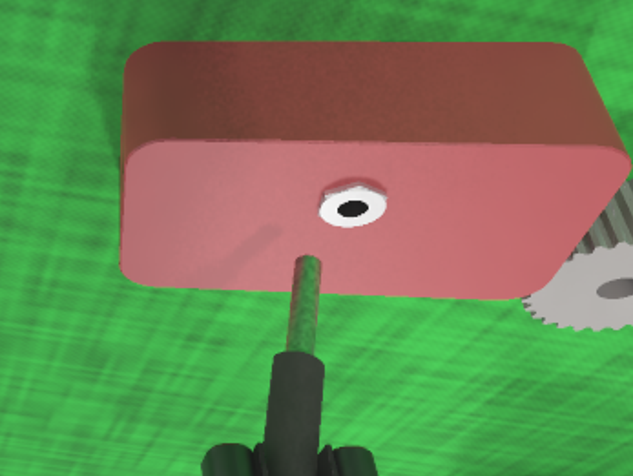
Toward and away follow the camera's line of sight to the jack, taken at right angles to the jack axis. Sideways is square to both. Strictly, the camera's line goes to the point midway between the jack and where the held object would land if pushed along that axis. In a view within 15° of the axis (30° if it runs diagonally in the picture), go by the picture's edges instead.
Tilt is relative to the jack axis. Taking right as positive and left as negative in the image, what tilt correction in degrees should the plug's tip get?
-11.4°
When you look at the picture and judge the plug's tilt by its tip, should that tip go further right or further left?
The tip should go further left.
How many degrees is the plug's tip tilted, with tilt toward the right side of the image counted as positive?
11.4°
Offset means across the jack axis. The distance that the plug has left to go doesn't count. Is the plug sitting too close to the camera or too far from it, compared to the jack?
Too close
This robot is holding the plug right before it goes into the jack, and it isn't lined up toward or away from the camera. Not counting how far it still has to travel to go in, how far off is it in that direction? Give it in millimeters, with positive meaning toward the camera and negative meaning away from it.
+3.9 mm
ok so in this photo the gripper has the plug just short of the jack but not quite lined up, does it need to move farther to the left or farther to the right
farther to the right
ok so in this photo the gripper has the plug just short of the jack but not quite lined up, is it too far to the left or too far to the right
too far to the left
